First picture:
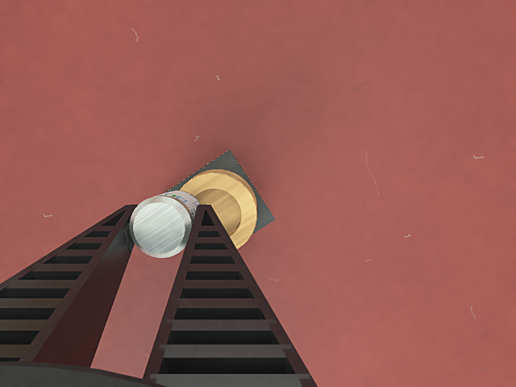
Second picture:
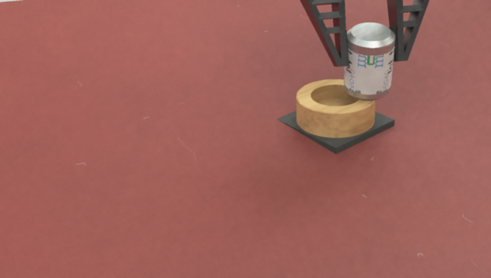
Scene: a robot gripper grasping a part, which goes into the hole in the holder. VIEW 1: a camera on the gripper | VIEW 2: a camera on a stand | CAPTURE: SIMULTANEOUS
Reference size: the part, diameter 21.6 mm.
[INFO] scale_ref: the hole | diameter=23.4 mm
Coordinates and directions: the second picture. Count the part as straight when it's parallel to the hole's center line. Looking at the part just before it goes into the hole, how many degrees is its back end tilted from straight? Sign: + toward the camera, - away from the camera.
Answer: +7°
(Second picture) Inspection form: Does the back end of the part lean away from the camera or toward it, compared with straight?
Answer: The back end leans 7° toward the camera.
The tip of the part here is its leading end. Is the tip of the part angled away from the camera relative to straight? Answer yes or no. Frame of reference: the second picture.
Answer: yes
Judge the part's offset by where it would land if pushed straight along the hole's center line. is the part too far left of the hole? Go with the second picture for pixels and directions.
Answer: no
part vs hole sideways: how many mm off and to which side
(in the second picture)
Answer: 14.3 mm, right
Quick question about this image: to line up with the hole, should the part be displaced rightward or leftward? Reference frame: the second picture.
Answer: It should be displaced leftward.
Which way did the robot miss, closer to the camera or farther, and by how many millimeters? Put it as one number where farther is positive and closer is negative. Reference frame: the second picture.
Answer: +3.2 mm
